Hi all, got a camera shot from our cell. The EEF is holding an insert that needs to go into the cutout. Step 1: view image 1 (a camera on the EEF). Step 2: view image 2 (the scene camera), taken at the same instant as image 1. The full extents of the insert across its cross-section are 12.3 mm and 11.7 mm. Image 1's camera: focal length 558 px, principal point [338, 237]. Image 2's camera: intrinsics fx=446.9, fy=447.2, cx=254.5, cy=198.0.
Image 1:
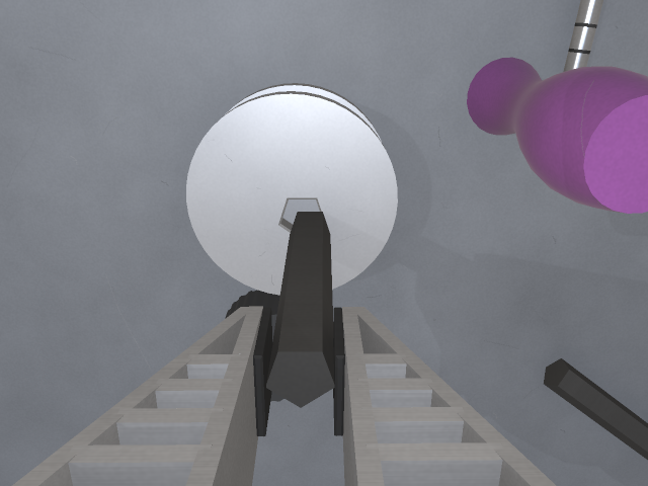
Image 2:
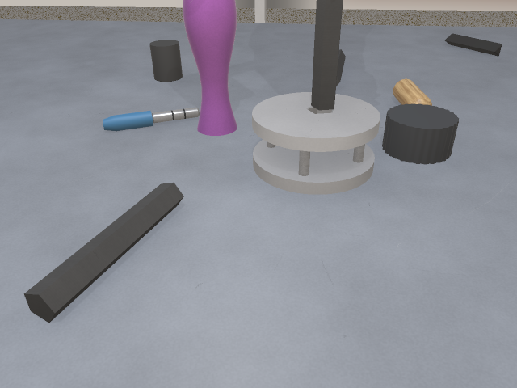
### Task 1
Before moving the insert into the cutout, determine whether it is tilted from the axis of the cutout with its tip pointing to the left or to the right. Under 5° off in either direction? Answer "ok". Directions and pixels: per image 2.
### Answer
ok
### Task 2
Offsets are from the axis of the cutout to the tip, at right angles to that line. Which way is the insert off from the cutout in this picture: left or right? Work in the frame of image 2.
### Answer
right
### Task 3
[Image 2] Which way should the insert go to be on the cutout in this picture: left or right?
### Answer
left
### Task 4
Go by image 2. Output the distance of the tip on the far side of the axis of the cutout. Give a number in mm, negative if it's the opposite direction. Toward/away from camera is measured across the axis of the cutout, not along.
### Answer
4
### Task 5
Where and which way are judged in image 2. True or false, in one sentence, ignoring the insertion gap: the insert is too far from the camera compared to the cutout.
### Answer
True, it is too far from the camera.
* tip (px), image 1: [310, 228]
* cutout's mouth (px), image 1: [302, 217]
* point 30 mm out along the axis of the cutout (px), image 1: [298, 257]
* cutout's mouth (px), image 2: [320, 108]
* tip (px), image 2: [323, 106]
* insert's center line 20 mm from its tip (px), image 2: [326, 66]
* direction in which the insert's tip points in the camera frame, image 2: [0.02, 0.85, 0.52]
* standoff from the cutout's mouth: 0 mm
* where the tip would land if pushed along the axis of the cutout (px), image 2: [323, 106]
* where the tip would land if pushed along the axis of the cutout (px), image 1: [310, 228]
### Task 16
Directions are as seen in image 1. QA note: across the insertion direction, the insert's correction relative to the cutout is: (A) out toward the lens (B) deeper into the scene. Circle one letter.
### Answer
A
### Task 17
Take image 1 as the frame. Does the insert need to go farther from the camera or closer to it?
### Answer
Closer to the camera, by 3 mm.
